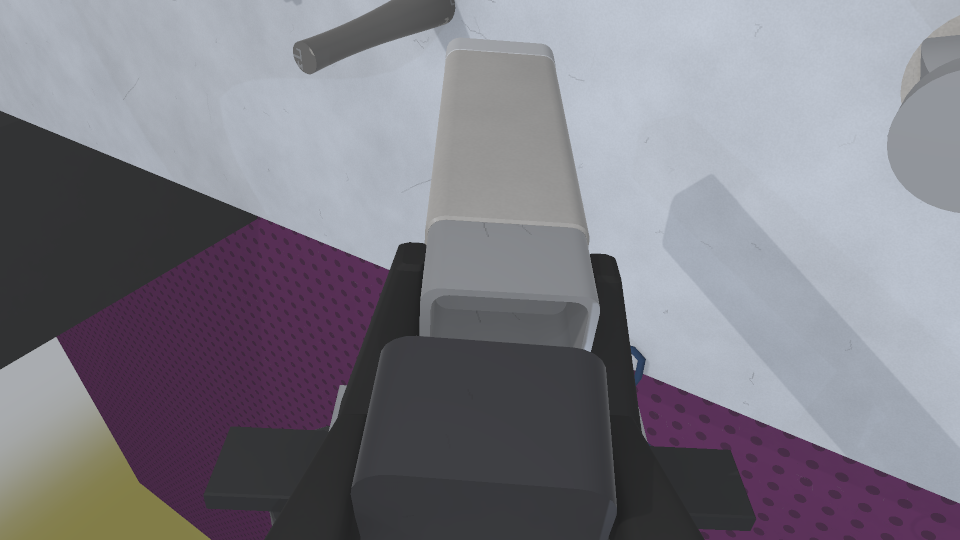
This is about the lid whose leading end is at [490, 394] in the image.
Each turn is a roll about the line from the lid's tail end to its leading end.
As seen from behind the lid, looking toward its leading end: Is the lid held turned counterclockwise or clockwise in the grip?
clockwise
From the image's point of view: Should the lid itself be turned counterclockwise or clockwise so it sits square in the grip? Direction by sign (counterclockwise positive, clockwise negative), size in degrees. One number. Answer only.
2
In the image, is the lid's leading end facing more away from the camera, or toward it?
away
